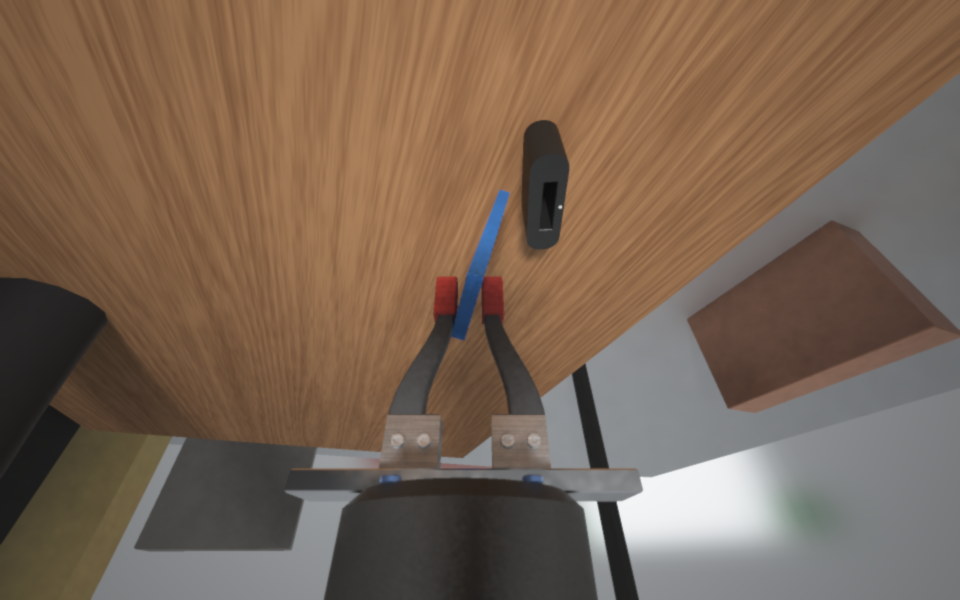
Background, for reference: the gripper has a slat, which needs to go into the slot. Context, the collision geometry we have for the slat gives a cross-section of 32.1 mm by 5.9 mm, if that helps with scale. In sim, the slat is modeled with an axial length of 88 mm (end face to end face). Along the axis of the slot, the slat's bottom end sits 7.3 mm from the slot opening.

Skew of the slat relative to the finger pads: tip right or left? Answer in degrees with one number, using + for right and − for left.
10
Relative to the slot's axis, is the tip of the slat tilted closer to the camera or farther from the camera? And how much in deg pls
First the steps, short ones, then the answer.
Tip at (497, 217)
50 mm back along its center line: (482, 259)
If it were straight, that would be at (502, 283)
The difference has a component of 22.2 px closer to the camera
At about 1.44 px/mm, that's 22.2 / 1.44 = 15.4 mm
Its back end leans asin(15.4 / 50) = 18° that way, so its tip points farther from the camera
So: Farther, 18 degrees
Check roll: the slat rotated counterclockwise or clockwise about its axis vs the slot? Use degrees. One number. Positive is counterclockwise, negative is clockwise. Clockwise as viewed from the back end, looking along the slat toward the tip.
-16
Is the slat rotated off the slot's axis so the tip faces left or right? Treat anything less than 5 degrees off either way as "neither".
Right
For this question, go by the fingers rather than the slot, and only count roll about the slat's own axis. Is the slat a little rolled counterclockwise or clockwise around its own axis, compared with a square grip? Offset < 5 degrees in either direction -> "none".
Clockwise
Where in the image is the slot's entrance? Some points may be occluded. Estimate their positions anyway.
(548, 207)
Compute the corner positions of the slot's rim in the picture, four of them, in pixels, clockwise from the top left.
(544, 183), (557, 182), (551, 229), (539, 230)
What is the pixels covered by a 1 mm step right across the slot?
1.7
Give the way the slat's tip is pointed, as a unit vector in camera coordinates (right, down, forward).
[0.17, -0.58, 0.80]
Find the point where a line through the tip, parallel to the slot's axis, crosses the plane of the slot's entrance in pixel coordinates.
(496, 209)
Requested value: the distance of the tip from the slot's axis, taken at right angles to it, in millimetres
30.4 mm
